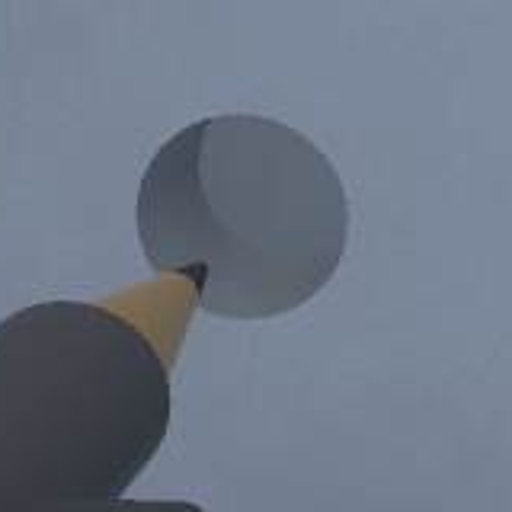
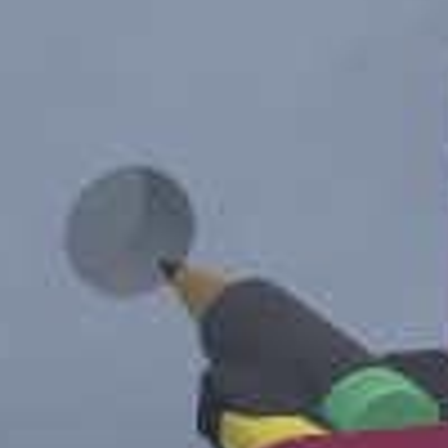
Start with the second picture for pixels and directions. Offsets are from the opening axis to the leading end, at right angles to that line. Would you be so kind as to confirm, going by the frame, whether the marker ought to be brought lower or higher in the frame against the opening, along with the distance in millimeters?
Higher, 0.9 mm

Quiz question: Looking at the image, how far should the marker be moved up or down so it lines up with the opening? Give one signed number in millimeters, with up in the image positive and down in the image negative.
+0.9 mm
